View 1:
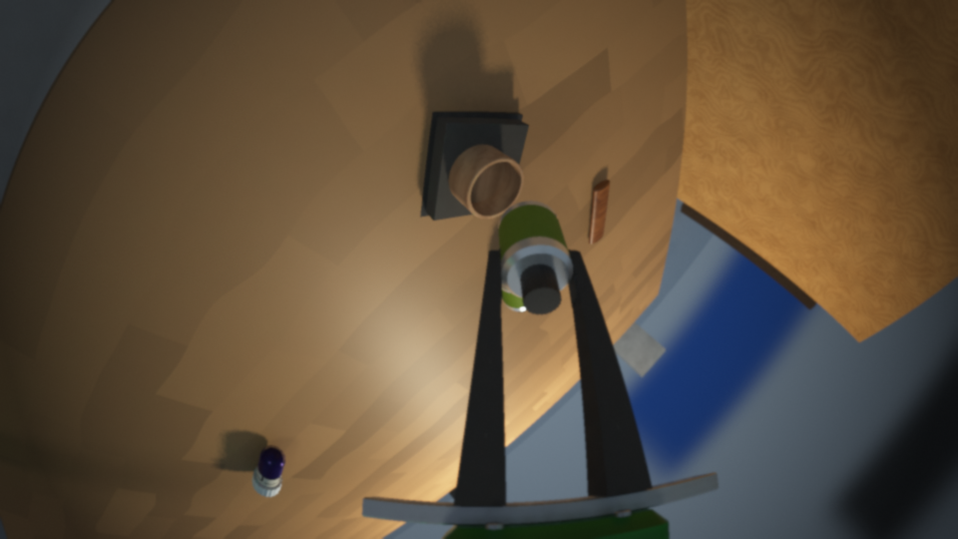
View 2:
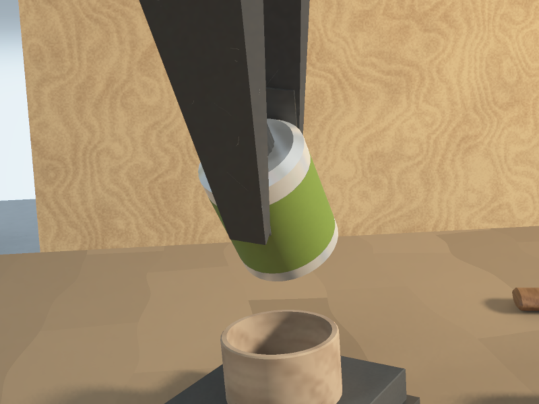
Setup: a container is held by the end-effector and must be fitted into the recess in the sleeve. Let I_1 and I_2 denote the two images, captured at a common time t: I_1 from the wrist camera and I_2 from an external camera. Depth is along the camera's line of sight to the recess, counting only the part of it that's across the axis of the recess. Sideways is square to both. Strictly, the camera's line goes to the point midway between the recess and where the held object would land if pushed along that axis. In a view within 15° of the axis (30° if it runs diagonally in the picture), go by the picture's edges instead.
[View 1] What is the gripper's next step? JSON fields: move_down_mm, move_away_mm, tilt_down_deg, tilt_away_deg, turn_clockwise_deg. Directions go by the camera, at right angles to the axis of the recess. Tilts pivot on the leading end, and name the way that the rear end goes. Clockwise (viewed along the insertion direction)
{"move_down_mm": -3.3, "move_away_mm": -4.0, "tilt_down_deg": -20, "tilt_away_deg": 25, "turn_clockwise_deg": 0}
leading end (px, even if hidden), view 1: (528, 224)
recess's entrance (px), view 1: (496, 189)
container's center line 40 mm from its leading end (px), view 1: (540, 288)
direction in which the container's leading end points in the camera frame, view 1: [0.01, -0.65, 0.76]
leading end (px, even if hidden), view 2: (291, 246)
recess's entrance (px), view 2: (279, 331)
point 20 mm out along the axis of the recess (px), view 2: (273, 261)
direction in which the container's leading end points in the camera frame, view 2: [0.32, 0.70, 0.65]
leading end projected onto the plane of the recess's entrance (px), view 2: (297, 332)
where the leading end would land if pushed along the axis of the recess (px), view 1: (497, 198)
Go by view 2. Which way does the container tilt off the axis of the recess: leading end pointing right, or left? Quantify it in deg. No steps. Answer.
right, 15°
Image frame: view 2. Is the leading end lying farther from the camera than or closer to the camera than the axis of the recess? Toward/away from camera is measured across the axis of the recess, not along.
closer
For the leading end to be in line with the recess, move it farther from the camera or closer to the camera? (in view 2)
farther
